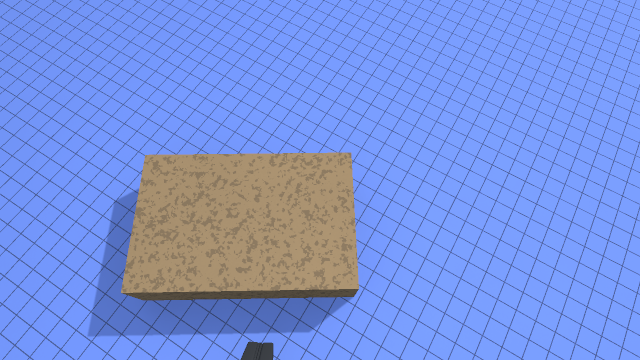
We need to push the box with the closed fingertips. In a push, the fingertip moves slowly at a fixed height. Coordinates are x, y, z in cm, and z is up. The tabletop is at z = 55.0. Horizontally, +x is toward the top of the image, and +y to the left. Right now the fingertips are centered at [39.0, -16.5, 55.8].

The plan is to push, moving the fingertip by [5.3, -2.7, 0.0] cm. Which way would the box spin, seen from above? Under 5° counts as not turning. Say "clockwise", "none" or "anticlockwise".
anticlockwise
